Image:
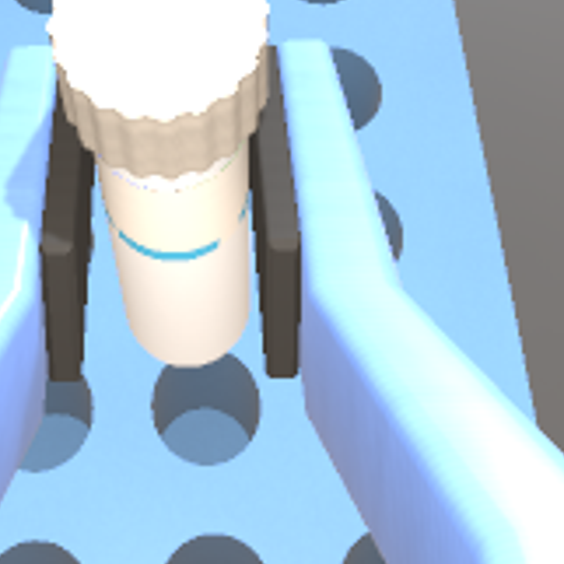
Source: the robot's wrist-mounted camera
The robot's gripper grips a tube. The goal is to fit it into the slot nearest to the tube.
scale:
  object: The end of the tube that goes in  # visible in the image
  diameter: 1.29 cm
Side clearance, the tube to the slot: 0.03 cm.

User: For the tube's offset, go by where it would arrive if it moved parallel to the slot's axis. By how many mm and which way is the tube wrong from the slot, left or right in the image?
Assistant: 2.0 mm left
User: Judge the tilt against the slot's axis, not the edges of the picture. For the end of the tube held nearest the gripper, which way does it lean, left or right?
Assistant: left
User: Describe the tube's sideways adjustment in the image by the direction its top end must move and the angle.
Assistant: Right, 2°
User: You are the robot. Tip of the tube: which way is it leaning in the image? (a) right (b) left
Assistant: a
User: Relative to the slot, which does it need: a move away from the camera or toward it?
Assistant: away
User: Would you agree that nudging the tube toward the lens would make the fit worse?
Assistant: Yes
